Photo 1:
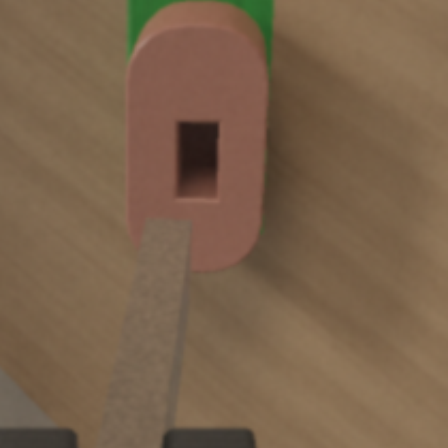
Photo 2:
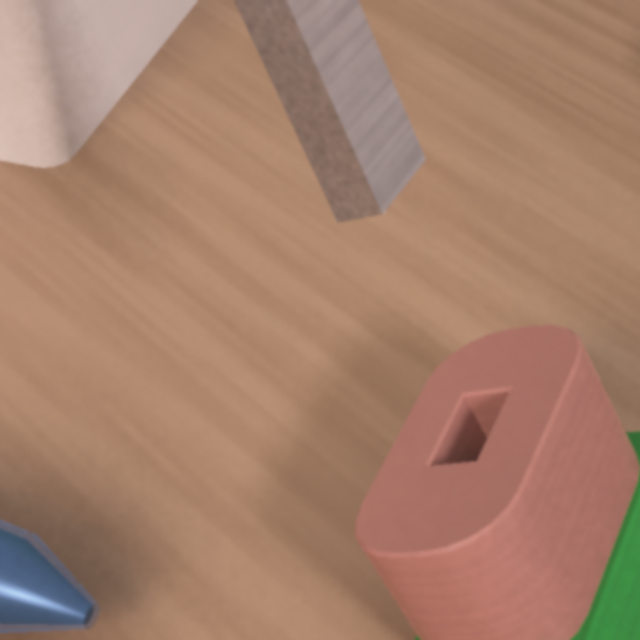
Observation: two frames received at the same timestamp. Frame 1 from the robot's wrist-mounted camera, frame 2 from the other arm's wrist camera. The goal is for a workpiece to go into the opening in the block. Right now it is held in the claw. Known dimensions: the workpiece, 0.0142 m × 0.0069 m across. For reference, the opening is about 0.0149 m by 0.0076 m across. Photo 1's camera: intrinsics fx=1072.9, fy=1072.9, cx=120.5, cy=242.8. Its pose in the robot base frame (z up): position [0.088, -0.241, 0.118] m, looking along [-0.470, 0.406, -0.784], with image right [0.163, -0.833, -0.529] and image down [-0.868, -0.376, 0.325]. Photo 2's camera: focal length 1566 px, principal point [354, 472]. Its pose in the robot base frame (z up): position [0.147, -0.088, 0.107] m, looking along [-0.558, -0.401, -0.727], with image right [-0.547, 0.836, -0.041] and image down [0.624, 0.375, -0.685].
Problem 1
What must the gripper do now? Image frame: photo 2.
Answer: Tilt the workpiece's rear end 4° left and 4° toward the camera, pivoting on its leading end. Shift the workpiece 4.9 mm left and 1.3 mm toward the camera. Then slide it straight in.
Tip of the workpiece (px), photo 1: [168, 259]
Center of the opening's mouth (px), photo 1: [197, 161]
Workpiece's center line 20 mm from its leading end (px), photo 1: [157, 328]
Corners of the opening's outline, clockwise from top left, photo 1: [177, 122], [219, 123], [217, 200], [176, 198]
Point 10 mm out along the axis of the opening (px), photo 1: [195, 179]
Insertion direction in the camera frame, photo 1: [0.10, -0.38, 0.92]
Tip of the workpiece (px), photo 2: [382, 191]
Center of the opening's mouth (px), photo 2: [469, 426]
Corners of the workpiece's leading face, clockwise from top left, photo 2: [382, 169], [426, 159], [382, 214], [337, 223]
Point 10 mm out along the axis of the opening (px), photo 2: [439, 372]
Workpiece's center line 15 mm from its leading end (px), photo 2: [336, 86]
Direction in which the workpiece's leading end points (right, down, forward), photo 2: [0.40, 0.78, 0.48]
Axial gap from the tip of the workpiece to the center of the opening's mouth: 37.3 mm
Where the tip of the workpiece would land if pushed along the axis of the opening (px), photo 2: [497, 405]
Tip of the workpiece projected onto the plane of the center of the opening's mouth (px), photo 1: [180, 181]
